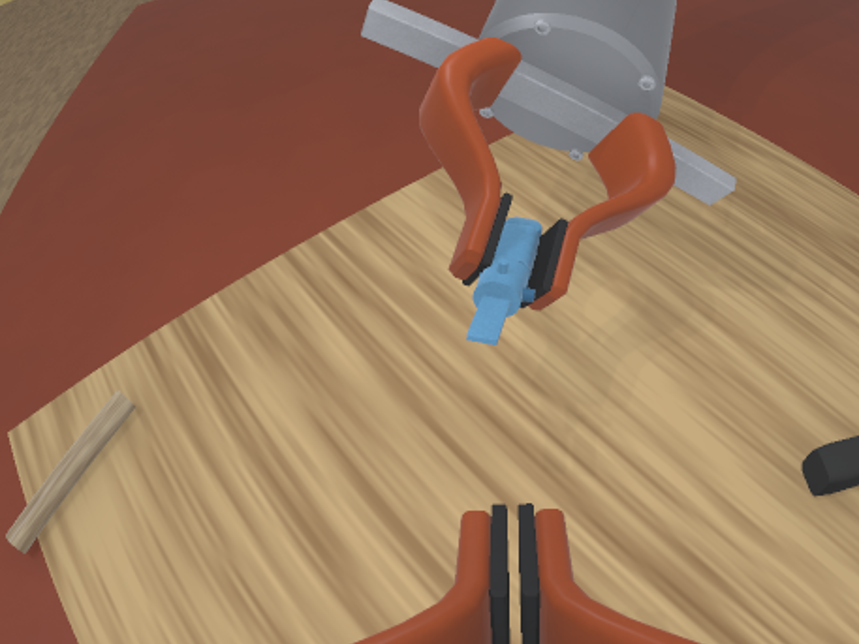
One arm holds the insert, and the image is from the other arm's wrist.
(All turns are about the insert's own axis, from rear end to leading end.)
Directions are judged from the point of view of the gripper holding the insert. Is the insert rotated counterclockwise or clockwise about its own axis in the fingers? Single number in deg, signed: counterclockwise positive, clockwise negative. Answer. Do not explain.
-22
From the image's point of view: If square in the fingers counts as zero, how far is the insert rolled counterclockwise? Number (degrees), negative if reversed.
+22
